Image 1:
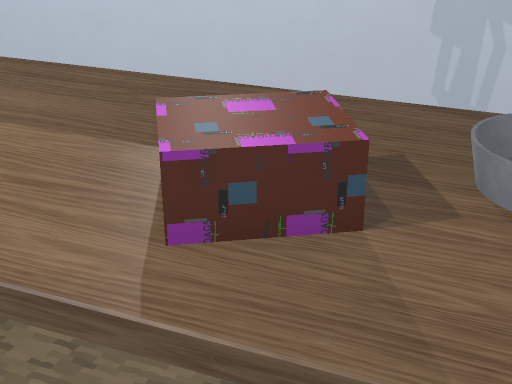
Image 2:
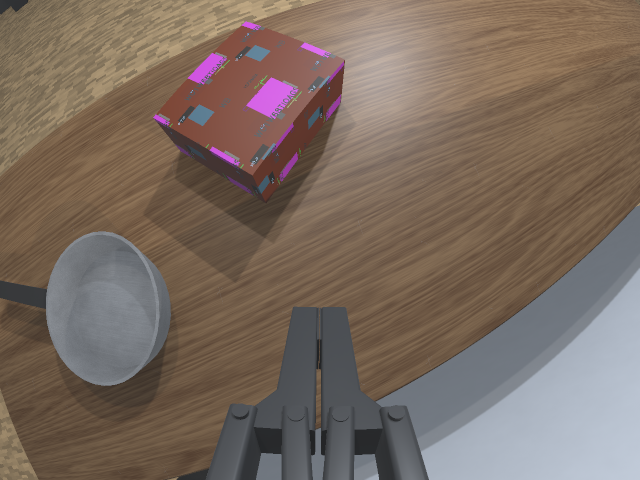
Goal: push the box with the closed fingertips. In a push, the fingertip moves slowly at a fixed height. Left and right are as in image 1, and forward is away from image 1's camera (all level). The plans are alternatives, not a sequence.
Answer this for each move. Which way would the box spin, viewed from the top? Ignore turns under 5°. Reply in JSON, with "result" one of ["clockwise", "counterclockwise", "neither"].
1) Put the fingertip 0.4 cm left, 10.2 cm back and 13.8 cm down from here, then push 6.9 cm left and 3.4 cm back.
{"result": "counterclockwise"}
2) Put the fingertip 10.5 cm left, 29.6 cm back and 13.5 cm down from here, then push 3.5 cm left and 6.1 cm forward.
{"result": "clockwise"}
